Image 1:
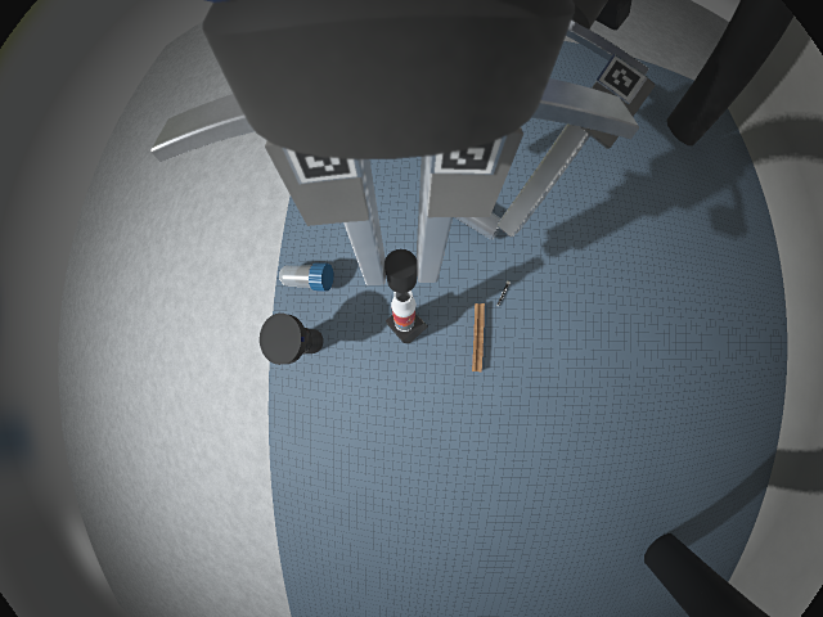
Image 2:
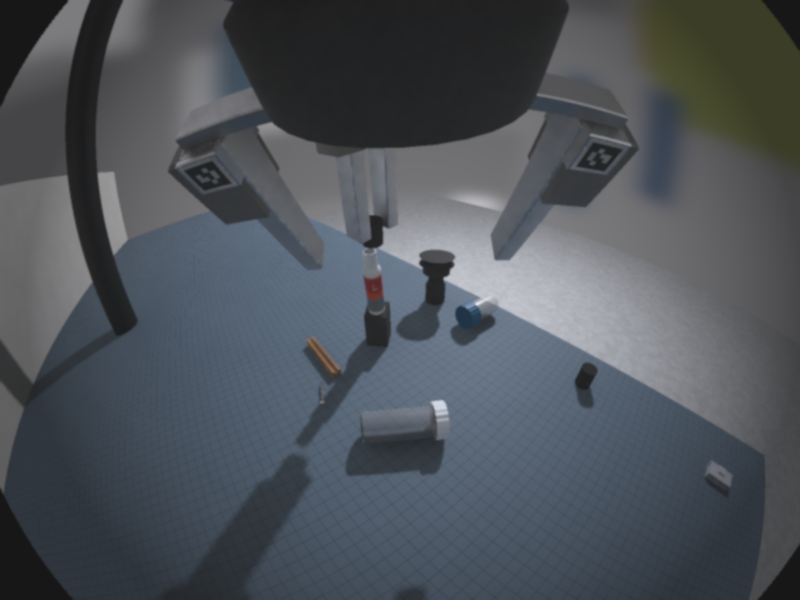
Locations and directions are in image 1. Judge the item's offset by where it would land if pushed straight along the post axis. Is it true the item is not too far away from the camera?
No
